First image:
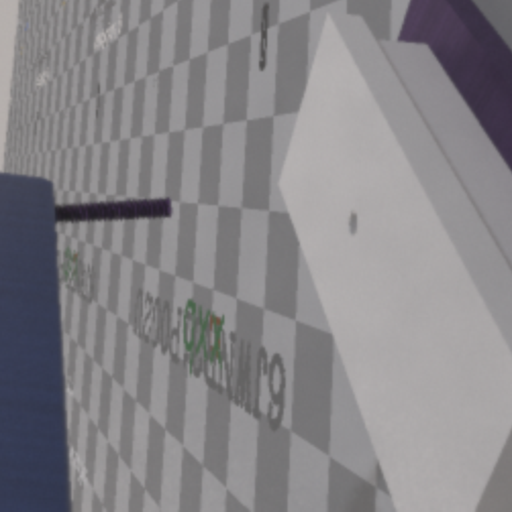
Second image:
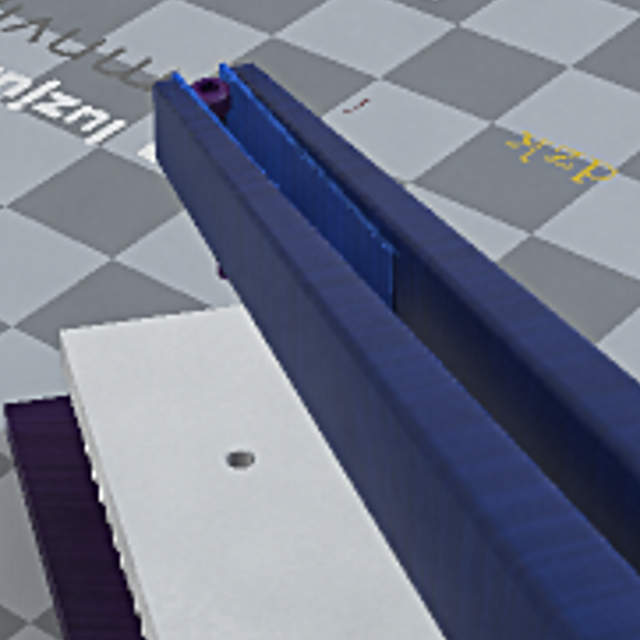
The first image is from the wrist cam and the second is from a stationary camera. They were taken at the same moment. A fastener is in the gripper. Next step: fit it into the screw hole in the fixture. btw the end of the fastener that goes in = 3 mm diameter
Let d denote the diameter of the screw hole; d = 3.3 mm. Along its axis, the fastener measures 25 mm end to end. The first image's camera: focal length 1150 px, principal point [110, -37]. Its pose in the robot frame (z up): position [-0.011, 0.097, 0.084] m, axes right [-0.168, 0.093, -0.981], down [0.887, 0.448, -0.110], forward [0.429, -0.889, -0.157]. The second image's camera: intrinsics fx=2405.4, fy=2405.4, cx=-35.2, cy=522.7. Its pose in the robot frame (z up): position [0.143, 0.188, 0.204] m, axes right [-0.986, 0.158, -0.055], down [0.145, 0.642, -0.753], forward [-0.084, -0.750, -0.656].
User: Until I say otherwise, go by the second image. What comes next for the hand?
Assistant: Tilt the fastener's rear end 6.5° right and 4.3° farther from the camera, pivoting on its tip. Move the fastener 1.5 mm right and 1.5 mm closer to the camera. Then guide it straight in.
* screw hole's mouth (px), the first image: [352, 223]
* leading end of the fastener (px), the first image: [170, 207]
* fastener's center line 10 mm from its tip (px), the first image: [98, 211]
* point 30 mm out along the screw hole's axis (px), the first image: [144, 207]
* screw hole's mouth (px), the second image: [240, 458]
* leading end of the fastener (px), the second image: [230, 272]
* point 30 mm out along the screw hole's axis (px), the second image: [245, 250]
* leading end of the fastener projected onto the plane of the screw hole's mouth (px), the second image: [227, 450]
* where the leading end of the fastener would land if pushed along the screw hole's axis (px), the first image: [346, 221]
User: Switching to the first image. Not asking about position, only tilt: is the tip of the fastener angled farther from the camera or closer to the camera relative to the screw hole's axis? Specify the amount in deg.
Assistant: 2.5° closer
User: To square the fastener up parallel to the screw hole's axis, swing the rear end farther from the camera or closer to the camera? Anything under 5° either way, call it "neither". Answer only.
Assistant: neither
